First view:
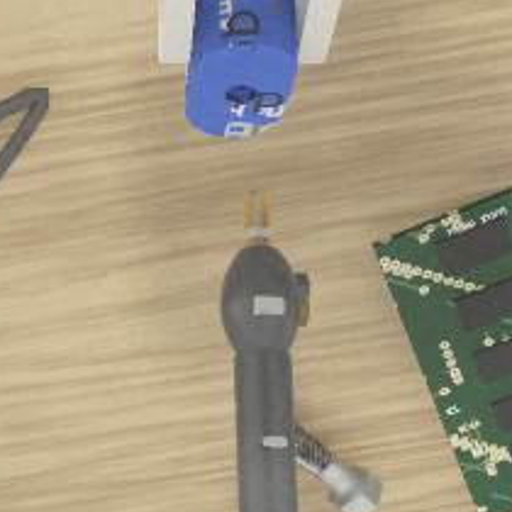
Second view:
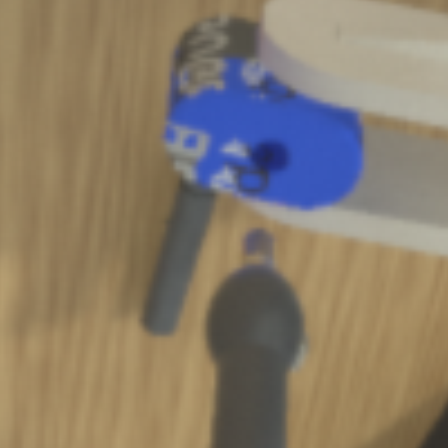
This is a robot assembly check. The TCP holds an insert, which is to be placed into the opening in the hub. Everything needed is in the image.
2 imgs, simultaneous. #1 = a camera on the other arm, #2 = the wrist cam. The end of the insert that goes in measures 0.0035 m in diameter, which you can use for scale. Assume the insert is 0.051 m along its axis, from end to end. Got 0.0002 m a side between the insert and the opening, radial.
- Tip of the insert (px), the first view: (256, 194)
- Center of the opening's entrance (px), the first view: (241, 94)
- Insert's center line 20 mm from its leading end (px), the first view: (262, 356)
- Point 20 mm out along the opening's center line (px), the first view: (245, 248)
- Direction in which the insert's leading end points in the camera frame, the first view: [-0.01, -0.96, 0.27]
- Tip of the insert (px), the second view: (259, 239)
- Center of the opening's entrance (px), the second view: (270, 157)
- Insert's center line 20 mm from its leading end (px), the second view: (252, 370)
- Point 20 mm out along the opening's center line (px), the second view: (268, 272)
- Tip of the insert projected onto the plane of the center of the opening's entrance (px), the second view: (261, 167)
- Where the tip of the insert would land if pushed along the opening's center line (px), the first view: (253, 97)
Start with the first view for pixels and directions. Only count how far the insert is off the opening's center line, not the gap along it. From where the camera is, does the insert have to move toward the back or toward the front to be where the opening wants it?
front
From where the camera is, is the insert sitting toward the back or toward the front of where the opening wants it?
back
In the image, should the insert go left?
Yes
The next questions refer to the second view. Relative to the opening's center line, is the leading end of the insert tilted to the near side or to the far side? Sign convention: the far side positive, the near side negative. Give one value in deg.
0
